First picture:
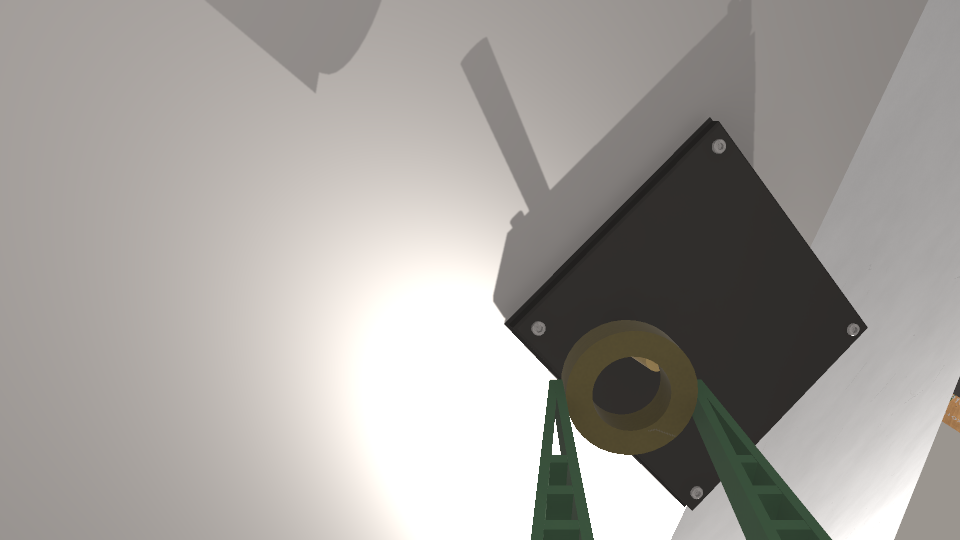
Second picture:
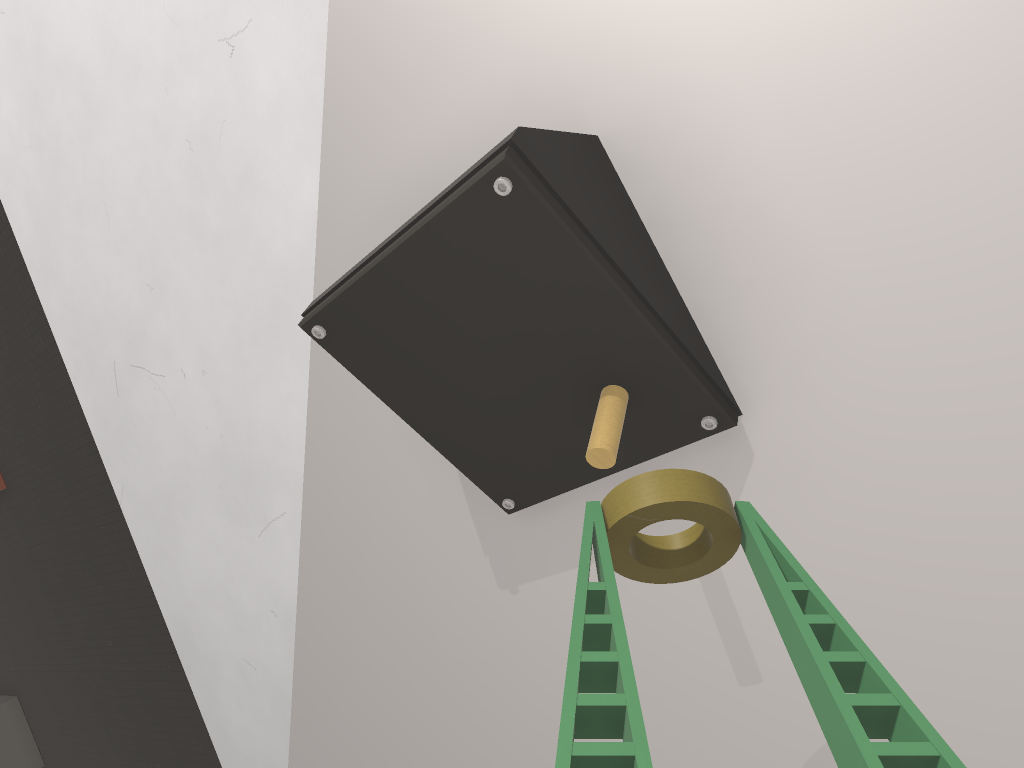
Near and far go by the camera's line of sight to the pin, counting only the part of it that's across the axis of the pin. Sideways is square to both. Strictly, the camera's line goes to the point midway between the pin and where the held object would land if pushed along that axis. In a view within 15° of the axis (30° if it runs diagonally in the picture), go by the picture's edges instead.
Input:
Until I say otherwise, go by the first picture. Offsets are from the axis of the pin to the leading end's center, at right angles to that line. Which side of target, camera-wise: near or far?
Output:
Near.

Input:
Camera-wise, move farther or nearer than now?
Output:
Farther

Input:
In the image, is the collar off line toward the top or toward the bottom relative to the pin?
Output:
Toward the bottom

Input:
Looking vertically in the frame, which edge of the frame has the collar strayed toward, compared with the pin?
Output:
The bottom edge

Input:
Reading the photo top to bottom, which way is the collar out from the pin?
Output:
Toward the bottom

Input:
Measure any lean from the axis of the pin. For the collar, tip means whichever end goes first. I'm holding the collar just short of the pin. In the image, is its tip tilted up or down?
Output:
Up

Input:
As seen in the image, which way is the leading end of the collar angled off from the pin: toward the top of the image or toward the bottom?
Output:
top

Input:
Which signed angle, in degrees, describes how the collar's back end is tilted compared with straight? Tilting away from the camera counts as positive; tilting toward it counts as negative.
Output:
-12°

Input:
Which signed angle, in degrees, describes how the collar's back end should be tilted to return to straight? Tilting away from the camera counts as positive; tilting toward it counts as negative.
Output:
+12°
